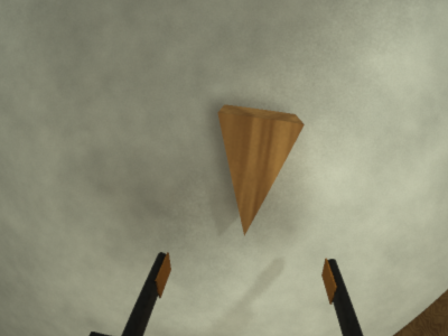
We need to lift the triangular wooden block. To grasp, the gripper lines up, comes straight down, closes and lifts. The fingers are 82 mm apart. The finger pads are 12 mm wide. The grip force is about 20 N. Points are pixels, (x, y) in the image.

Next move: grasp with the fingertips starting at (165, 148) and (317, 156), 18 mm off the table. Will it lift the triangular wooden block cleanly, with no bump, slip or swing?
Yes
